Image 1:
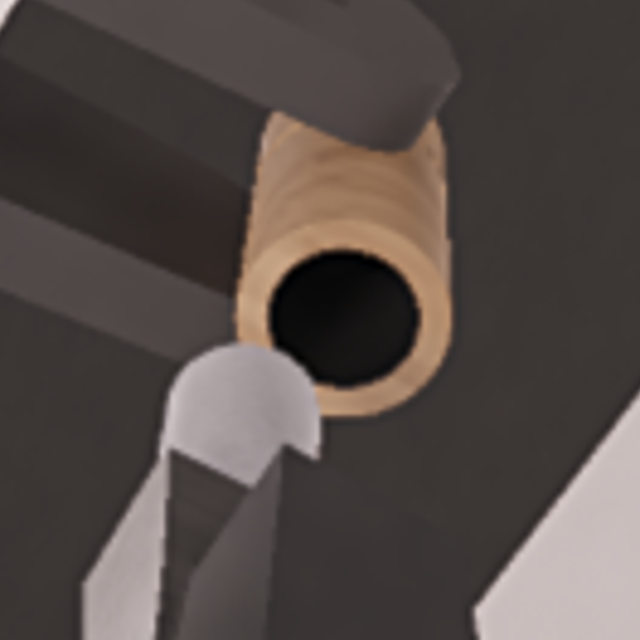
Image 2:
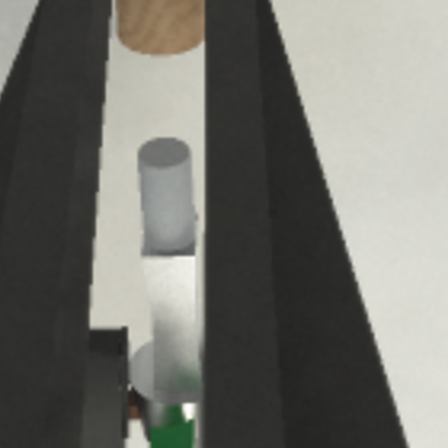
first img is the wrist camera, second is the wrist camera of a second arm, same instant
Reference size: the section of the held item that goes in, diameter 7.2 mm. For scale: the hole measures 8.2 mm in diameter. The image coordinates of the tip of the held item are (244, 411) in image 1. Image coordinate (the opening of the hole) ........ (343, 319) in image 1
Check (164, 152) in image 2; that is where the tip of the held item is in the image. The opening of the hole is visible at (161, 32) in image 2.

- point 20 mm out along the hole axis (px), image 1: (332, 516)
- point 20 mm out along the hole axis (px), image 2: (164, 156)
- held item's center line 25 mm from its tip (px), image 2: (174, 293)
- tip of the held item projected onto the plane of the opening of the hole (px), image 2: (161, 53)
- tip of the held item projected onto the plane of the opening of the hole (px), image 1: (263, 270)

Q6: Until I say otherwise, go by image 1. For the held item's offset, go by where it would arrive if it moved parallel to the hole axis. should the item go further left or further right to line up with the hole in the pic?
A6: further right

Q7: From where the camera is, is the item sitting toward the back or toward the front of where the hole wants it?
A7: front

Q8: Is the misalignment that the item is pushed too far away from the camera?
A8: No
